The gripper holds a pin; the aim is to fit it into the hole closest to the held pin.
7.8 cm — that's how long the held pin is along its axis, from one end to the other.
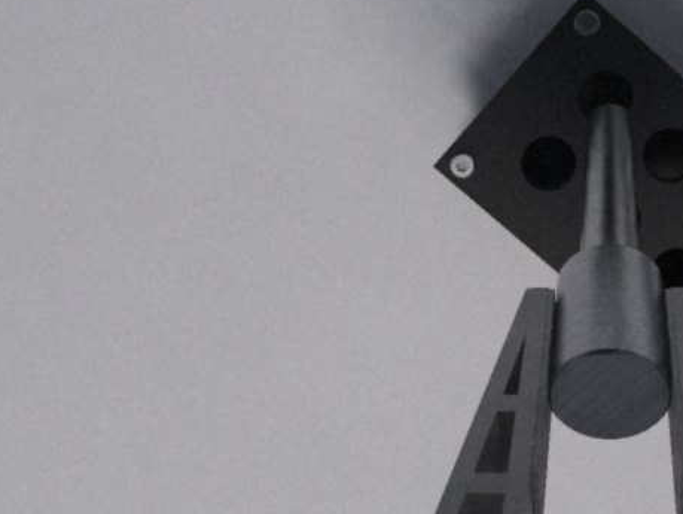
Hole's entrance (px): (605, 99)
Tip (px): (609, 124)
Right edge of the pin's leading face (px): (632, 124)
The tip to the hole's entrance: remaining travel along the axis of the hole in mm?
Can't tell exactly when looking along the axis: about 10 to 31 mm. A look from the side would help.
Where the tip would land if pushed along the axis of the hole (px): (609, 116)
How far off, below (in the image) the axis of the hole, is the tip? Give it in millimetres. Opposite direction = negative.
+4
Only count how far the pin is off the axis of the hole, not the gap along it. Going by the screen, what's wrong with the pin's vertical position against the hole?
It's low
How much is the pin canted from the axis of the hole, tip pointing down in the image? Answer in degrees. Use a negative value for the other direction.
-21.6
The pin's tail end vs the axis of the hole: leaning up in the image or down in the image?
Down
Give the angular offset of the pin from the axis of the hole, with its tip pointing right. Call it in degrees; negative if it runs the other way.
+0.3
